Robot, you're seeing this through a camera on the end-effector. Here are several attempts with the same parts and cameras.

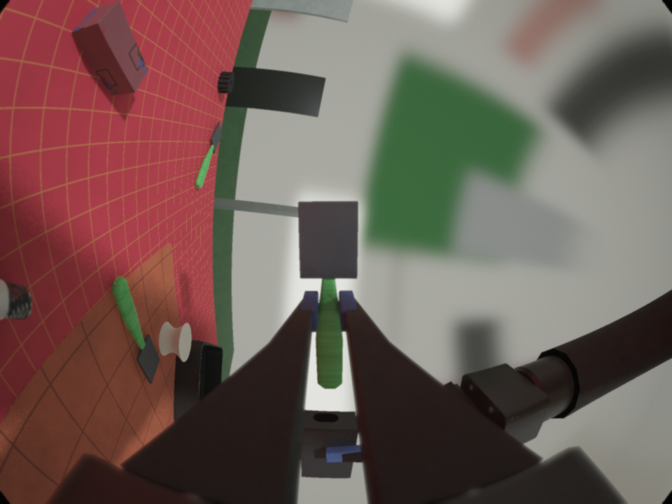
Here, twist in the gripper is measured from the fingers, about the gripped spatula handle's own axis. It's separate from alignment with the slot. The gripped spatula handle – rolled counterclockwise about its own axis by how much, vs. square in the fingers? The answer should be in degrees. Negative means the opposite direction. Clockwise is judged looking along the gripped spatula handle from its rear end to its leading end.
-2.3
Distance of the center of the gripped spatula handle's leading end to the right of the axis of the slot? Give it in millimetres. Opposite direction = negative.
1
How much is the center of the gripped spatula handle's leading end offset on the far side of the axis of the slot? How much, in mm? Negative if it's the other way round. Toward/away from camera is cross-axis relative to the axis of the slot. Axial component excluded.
-7
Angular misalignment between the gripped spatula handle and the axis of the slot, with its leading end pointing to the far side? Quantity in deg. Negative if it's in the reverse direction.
6.0

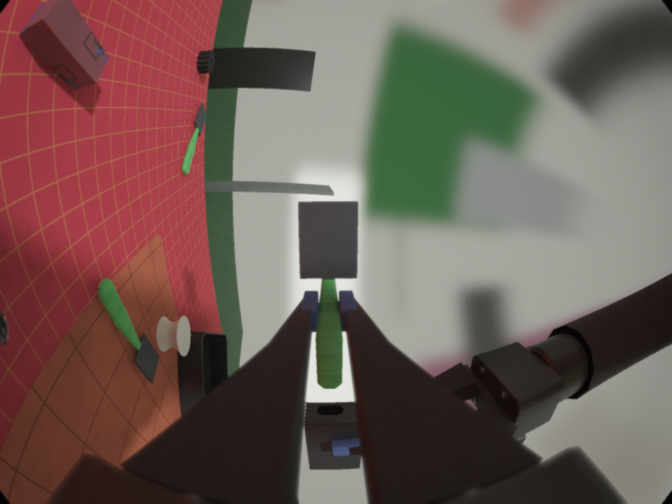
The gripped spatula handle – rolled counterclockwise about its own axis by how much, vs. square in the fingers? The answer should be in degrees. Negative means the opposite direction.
0.0
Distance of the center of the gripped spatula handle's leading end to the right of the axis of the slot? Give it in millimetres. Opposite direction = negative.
0
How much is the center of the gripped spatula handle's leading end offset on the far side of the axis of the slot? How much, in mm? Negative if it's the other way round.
0
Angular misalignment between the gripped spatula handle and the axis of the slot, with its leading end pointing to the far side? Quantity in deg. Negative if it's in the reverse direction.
0.0

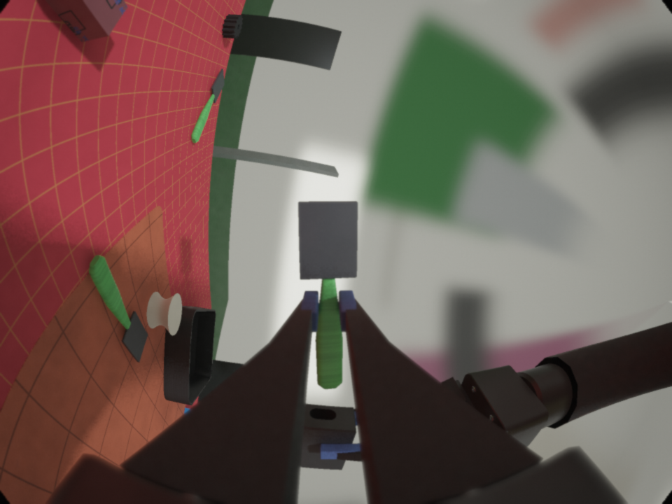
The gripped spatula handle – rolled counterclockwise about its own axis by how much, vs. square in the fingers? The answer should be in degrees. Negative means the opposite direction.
7.5
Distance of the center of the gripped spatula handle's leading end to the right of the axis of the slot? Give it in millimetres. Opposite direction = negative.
1
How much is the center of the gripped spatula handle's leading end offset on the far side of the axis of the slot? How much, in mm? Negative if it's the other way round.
5
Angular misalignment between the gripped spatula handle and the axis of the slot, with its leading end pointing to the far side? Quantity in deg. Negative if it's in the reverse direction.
-3.5
